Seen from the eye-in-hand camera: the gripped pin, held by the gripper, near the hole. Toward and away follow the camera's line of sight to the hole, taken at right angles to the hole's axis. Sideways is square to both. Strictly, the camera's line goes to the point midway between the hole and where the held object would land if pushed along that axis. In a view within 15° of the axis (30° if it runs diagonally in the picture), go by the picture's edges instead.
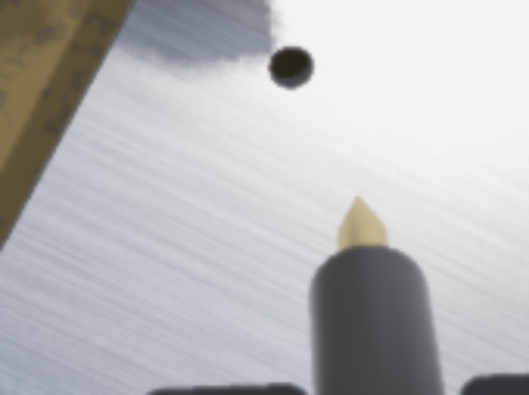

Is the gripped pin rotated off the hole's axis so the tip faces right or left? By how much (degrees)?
7 degrees right
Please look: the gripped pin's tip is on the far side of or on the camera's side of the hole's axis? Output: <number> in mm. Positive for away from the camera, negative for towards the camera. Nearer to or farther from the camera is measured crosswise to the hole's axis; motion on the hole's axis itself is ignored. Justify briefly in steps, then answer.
Tip at [358, 198], hole at [291, 67]
Gap along the axis ≈ 31.3 mm
Pushed straight in, it lands at [314, 81]
Its miss has a component of 21.2 px away from the camera
Scale that way ≈ 9.27 px/mm
Offset = 21.2 / 9.27 = 2.3 mm
Answer: 2.3
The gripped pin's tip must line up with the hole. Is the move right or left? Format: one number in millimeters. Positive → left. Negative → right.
1.7
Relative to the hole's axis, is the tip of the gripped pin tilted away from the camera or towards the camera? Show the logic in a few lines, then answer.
Tip at [358, 198]
20 mm back along its center line: [371, 330]
If it were straight, that would be at [397, 302]
The difference has a component of 20.2 px away from the camera
At about 12.01 px/mm, that's 20.2 / 12.01 = 1.7 mm
Its tail end leans asin(1.7 / 20) = 5° that way, so its tip points towards the camera
Answer: towards
